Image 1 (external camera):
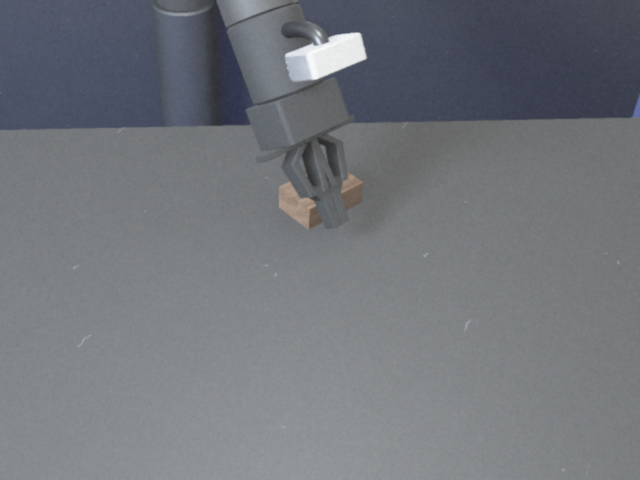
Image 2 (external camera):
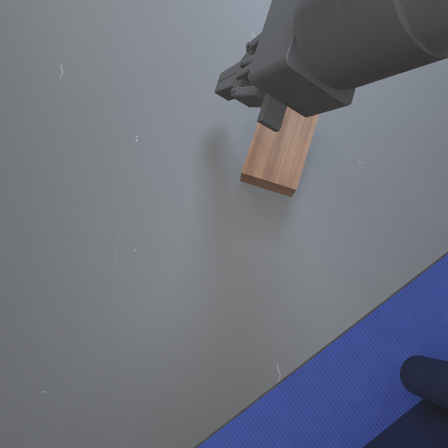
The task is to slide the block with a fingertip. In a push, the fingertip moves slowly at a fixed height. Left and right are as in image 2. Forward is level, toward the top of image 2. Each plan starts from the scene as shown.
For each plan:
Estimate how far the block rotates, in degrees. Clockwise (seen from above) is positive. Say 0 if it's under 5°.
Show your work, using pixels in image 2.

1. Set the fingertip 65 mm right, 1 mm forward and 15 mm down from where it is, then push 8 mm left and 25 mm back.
Center of mass: [279, 147]
Path: [296, 93] to [288, 120]
The line of the push goes through the center of mass.
That leaves almost no lever to turn it.
Answer: 0

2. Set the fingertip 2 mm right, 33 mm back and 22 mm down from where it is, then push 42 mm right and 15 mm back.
Center of mass: [279, 147]
Path: [226, 133] to [273, 149]
Looking along the push, its line passes 1 mm right of the center of mass.
That leaves almost no lever to turn it.
Answer: 0

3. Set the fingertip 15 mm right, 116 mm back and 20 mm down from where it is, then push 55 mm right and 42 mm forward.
Center of mass: [279, 147]
Path: [241, 223] to [304, 176]
Looking along the push, its line passes 33 mm right of the center of mass.
Pushing on the right turns it counterclockwise.
Answer: -34

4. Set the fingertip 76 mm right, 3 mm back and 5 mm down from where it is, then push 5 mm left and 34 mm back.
Center of mass: [279, 147]
Path: [311, 92] to [306, 129]
Looking along the push, its line passes 21 mm left of the center of mass.
Pushing on the left turns it clockwise.
Answer: 15

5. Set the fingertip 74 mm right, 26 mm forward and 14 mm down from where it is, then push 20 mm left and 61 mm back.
Center of mass: [279, 147]
Path: [306, 67] to [285, 131]
Looking along the push, its line passes 1 mm left of the center of mass.
That leaves almost no lever to turn it.
Answer: 0

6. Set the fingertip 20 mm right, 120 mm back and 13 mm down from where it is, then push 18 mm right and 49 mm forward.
Center of mass: [279, 147]
Path: [248, 226] to [269, 170]
Looking along the push, its line passes 1 mm left of the center of mass.
That leaves almost no lever to turn it.
Answer: 0
